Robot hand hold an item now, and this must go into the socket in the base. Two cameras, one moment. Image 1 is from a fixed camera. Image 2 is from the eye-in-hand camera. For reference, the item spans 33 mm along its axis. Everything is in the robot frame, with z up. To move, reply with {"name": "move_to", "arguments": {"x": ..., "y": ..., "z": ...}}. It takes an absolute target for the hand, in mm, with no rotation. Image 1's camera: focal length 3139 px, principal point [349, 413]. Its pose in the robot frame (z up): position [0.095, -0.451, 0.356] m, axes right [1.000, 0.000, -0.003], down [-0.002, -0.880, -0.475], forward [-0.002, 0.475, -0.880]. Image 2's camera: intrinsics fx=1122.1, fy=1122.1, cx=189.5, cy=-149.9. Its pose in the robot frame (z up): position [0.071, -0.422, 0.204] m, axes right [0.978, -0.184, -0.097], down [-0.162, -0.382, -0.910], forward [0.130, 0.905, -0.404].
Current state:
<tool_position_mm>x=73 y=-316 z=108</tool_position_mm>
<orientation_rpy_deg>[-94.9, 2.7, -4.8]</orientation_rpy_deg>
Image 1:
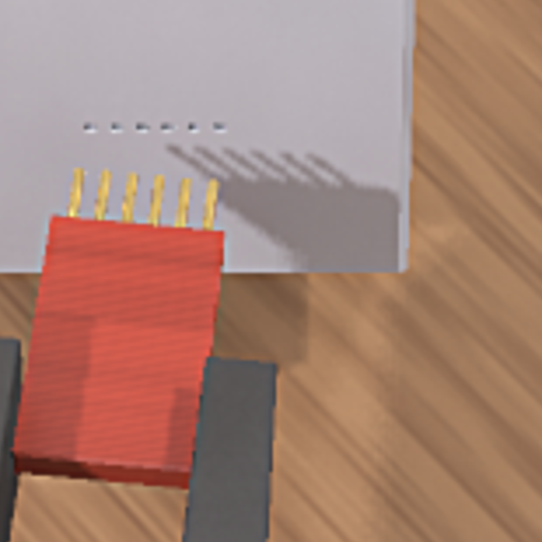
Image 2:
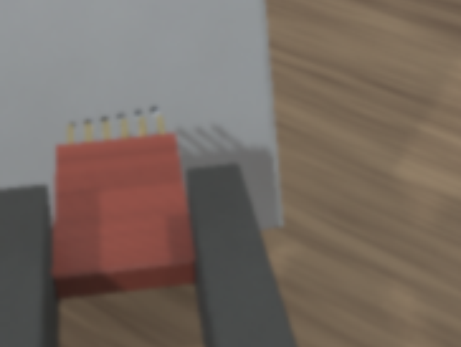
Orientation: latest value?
[-94.9, 2.7, -4.8]
